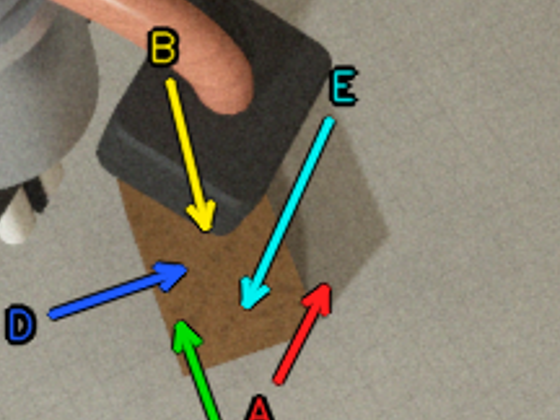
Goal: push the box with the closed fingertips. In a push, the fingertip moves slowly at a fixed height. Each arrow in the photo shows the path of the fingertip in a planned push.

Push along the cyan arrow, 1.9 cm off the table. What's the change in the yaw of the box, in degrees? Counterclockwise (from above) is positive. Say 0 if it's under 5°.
-34
